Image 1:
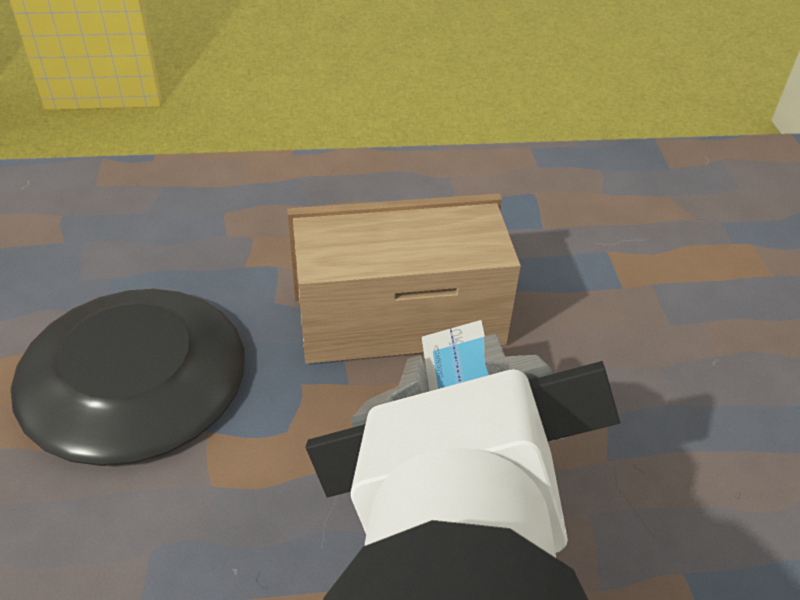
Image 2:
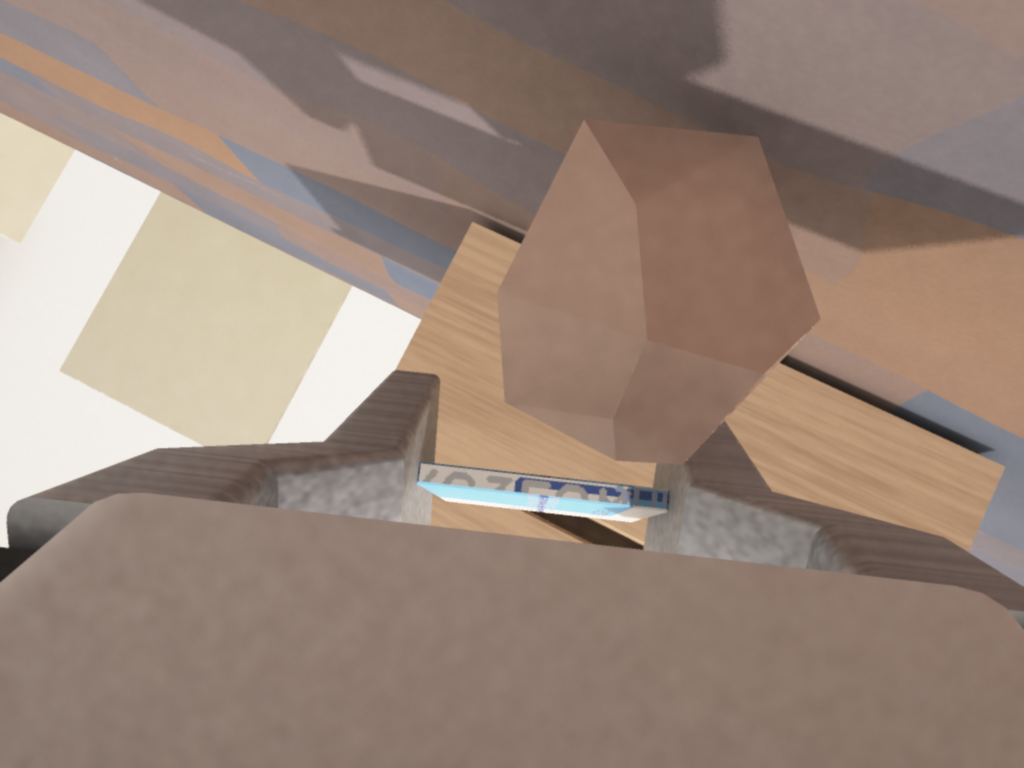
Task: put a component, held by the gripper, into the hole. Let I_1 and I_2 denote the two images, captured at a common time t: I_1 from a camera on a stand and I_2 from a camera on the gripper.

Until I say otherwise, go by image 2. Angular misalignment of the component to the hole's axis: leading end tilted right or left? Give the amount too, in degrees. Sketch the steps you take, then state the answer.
Leading end at [539, 503]
30 mm back along its center line: [542, 487]
If it were straight, that would be at [520, 492]
The difference has a component of 22.1 px right
At about 10.28 px/mm, that's 22.1 / 10.28 = 2.1 mm
Its back end leans asin(2.1 / 30) = 4° that way, so its leading end points left
=> left, 4°

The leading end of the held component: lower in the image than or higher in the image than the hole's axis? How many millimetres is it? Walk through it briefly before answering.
Leading end at [539, 503], hole at [585, 527]
Gap along the axis ≈ 20.5 mm
Pushed straight in, it lands at [547, 508]
Its miss has a component of 20.0 px toward the top of the picture
Scale that way ≈ 6.7 px/mm
Offset = 20.0 / 6.7 = 3.0 mm
=> higher, 3.0 mm

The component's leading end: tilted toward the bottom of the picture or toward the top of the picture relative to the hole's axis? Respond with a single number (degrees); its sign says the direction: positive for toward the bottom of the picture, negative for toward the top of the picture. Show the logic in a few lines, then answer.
Leading end at [539, 503]
30 mm back along its center line: [542, 487]
If it were straight, that would be at [520, 492]
The difference has a component of 4.9 px toward the top of the picture
At about 10.36 px/mm, that's 4.9 / 10.36 = 0.5 mm
Its back end leans asin(0.5 / 30) = 1° that way, so its leading end points toward the bottom of the picture
=> 1

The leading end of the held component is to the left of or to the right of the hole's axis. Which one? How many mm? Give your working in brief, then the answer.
Leading end at [539, 503], hole at [585, 527]
Gap along the axis ≈ 20.5 mm
Pushed straight in, it lands at [547, 508]
Its miss has a component of 37.6 px left
Scale that way ≈ 6.64 px/mm
Offset = 37.6 / 6.64 = 5.7 mm
=> left, 5.7 mm

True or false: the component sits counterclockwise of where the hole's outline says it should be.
True.

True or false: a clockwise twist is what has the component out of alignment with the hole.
False
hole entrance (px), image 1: [426, 294]
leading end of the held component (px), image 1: [451, 329]
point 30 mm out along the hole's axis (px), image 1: [440, 349]
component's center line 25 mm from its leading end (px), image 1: [461, 381]
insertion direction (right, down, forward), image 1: [-0.15, -0.70, 0.70]
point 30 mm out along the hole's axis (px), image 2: [582, 525]
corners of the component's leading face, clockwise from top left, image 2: [448, 484], [632, 505], [631, 522], [446, 501]
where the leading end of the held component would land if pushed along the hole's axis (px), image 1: [442, 293]

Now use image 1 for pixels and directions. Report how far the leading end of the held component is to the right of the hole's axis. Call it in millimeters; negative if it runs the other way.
6.2
